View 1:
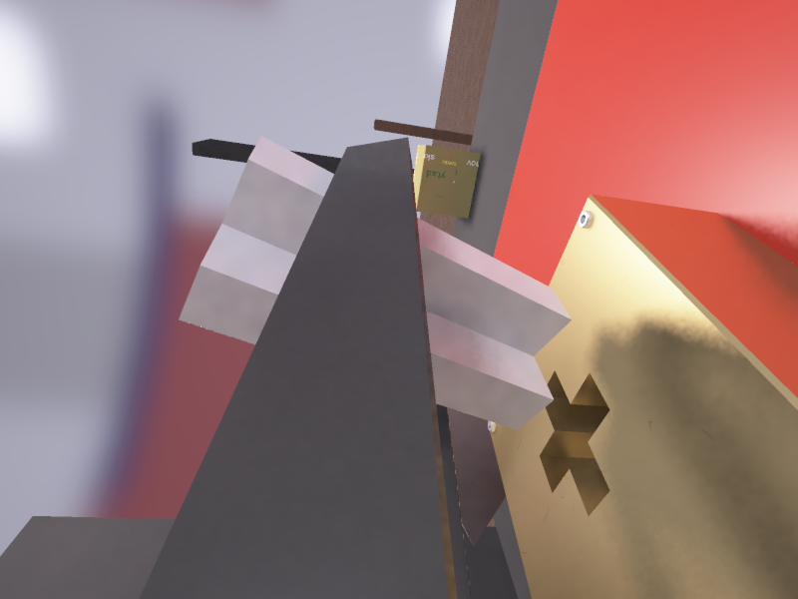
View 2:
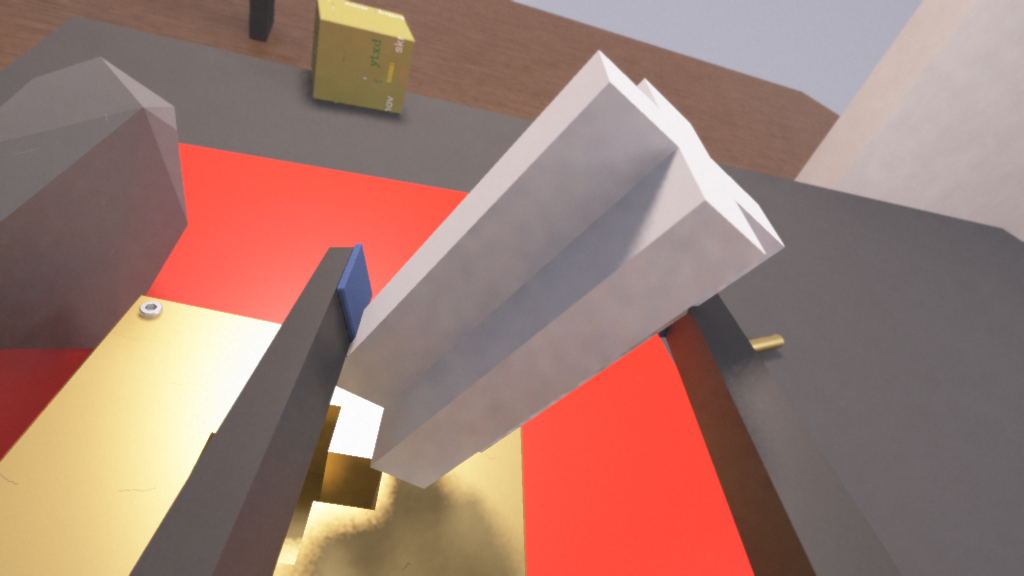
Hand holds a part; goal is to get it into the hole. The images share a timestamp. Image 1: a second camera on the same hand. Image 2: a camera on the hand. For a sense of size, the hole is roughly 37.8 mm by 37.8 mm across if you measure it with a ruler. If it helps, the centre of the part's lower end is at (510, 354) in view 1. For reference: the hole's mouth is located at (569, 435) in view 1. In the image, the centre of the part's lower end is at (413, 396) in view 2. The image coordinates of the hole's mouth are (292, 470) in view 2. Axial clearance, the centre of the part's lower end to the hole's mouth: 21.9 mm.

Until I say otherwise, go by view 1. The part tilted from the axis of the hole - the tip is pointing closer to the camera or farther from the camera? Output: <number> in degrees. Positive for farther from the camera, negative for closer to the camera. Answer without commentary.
18.7
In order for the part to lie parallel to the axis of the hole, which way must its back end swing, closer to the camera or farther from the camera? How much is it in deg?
Farther, 18.7°
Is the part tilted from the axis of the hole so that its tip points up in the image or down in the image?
Down
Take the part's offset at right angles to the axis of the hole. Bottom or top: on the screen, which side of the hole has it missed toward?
top
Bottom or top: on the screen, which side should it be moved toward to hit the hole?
bottom
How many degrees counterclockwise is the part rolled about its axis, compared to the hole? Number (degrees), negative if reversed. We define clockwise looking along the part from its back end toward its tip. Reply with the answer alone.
-0.1
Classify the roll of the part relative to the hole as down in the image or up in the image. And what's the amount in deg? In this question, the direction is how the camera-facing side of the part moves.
Down, 0.1°
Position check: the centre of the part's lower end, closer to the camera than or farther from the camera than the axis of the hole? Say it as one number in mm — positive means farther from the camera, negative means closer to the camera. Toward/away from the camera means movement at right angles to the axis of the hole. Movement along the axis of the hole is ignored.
-10.2
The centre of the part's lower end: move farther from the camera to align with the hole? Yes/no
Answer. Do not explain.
Yes
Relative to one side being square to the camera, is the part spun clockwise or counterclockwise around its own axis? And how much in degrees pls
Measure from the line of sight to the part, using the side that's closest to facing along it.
Clockwise, 33.4°
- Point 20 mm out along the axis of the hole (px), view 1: (501, 432)
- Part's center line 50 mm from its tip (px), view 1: (331, 280)
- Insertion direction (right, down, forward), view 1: [0.98, 0.10, 0.14]
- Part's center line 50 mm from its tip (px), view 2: (580, 252)
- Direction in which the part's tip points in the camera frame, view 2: [-0.64, 0.57, 0.51]
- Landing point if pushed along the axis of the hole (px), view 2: (394, 454)
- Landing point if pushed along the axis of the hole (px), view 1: (589, 361)
